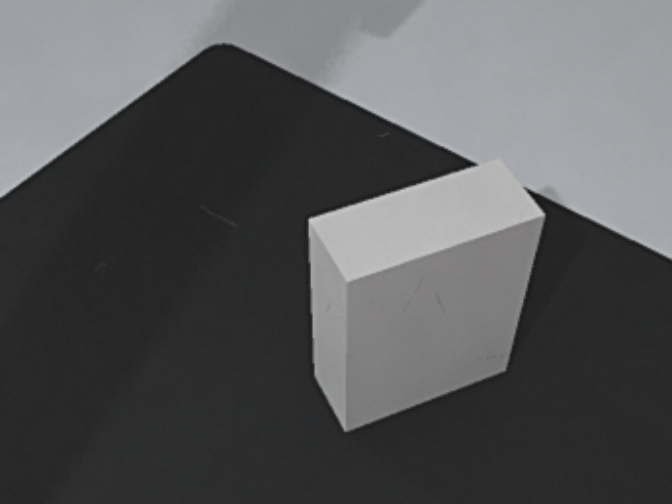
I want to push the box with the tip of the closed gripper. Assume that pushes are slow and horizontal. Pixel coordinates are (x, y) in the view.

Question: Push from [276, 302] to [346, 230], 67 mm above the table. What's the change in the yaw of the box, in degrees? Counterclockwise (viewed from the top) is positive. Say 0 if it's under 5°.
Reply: -31
